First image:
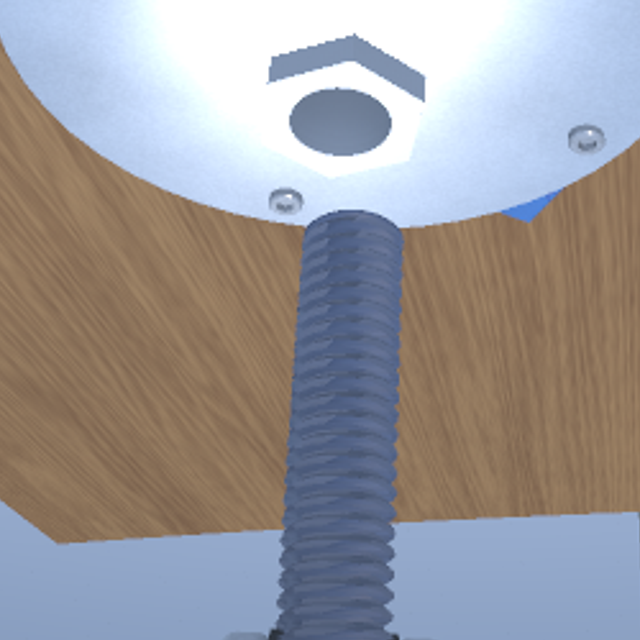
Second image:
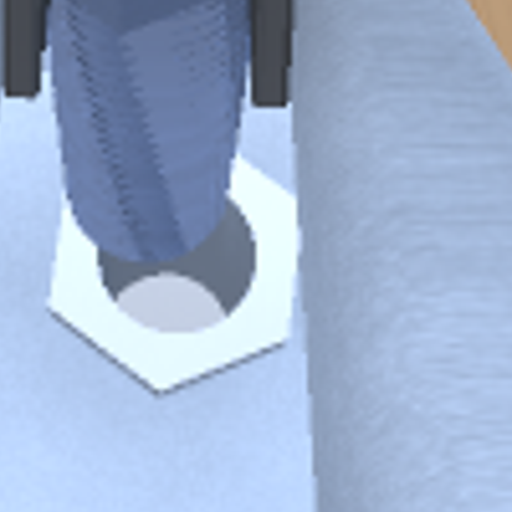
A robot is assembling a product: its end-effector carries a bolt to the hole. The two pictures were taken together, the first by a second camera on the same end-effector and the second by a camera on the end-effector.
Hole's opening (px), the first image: (340, 123)
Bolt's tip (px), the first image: (353, 236)
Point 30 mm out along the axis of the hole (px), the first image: (328, 267)
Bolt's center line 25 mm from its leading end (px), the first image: (345, 377)
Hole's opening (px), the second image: (177, 255)
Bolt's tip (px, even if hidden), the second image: (147, 186)
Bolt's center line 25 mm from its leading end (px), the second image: (148, 113)
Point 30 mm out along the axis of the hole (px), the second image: (184, 199)
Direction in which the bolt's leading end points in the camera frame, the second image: [-0.08, 0.41, 0.91]
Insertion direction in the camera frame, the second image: [-0.08, 0.37, 0.93]
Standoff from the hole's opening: 22 mm
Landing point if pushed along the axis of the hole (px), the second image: (145, 228)
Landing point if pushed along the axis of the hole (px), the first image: (360, 135)
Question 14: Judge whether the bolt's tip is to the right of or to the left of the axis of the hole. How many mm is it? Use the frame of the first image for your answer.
3 mm right
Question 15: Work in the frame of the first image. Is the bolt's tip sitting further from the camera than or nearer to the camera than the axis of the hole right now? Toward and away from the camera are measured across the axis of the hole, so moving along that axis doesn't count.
Further
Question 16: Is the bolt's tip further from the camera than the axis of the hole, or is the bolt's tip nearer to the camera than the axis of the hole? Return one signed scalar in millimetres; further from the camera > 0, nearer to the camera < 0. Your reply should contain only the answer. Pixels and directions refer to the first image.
3
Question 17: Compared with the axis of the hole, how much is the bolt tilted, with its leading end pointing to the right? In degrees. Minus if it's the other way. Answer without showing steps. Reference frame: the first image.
0
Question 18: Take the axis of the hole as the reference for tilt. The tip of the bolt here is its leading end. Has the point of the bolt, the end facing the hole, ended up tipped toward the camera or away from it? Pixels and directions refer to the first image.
Toward the camera
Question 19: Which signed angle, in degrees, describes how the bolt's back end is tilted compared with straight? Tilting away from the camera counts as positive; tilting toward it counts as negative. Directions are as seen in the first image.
+3°
